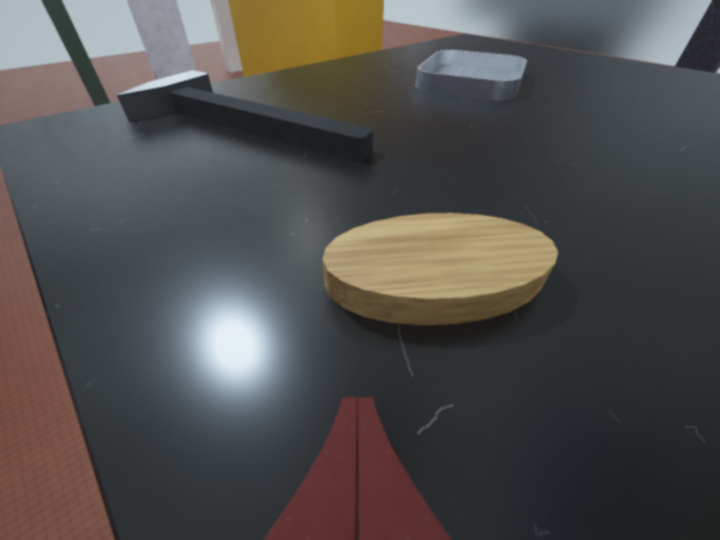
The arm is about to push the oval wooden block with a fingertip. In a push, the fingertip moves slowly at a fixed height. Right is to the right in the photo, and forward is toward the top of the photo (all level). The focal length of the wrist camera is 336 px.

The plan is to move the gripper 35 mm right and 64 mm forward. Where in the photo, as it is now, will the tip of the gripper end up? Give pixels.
(425, 288)

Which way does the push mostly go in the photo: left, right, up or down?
up

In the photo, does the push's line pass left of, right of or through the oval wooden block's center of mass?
Through it

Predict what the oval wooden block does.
It slides along with almost no turn.

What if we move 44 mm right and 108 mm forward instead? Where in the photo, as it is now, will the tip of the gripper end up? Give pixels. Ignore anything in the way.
(429, 236)
